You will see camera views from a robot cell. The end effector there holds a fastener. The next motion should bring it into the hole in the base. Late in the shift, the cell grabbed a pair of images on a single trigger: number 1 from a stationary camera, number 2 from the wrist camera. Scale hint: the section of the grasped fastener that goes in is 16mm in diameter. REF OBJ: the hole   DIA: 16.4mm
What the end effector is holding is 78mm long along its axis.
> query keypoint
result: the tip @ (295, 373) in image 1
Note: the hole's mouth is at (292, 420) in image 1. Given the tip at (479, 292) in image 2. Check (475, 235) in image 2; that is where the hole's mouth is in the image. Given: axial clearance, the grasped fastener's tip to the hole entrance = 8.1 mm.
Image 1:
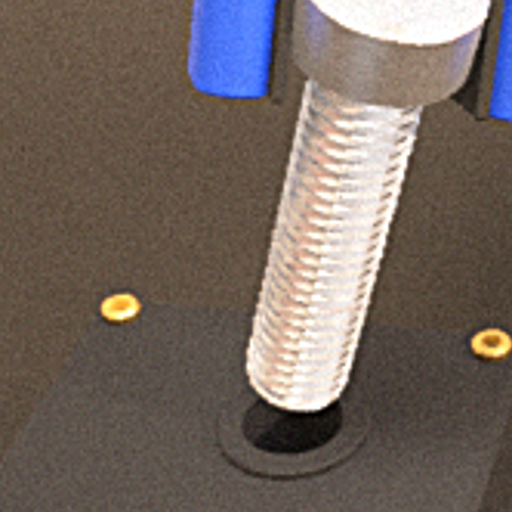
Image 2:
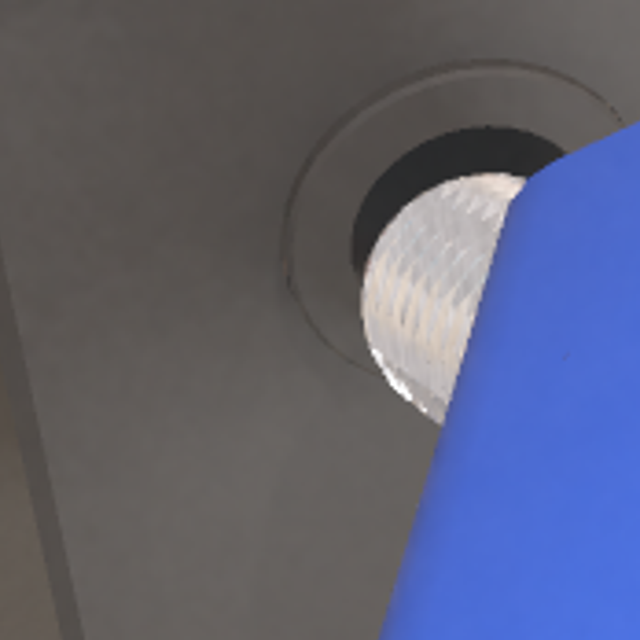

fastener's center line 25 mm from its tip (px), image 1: (323, 262)
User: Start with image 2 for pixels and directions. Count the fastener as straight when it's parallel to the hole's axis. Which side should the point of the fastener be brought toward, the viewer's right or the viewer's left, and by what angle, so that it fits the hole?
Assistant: The viewer's right, 11°
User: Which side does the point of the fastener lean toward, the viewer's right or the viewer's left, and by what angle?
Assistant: The viewer's left, 11°
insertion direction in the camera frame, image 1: [0.06, 0.82, 0.57]
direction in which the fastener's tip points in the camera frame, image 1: [-0.22, 0.69, 0.69]
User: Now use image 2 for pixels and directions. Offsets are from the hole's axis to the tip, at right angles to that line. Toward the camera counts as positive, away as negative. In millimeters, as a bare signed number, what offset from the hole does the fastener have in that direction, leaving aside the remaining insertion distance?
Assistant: 1.3
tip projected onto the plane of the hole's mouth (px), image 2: (448, 230)
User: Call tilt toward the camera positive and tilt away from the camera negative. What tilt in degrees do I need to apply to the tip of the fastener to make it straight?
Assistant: +15°
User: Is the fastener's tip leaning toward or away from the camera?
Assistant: It's leaning away from the camera.
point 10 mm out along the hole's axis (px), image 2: (515, 312)
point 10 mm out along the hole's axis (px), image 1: (285, 370)
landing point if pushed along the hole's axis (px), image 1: (300, 413)
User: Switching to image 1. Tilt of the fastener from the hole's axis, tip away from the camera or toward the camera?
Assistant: away
